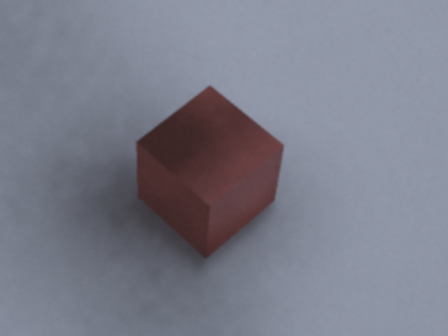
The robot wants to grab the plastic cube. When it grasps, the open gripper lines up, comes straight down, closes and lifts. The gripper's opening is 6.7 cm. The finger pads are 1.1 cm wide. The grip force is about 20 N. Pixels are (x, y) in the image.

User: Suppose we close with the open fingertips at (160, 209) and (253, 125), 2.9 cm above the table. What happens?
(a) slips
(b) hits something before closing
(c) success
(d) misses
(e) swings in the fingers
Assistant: c
